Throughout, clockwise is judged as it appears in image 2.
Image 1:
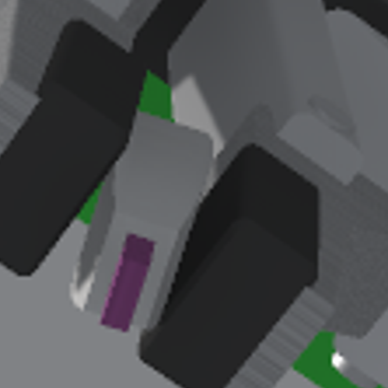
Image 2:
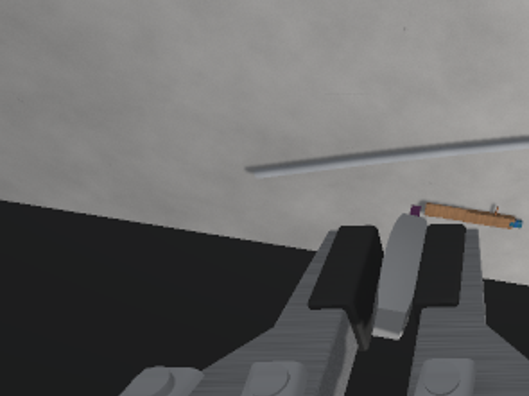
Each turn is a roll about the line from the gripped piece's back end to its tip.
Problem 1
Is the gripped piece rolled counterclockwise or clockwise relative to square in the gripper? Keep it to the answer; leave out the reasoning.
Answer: clockwise
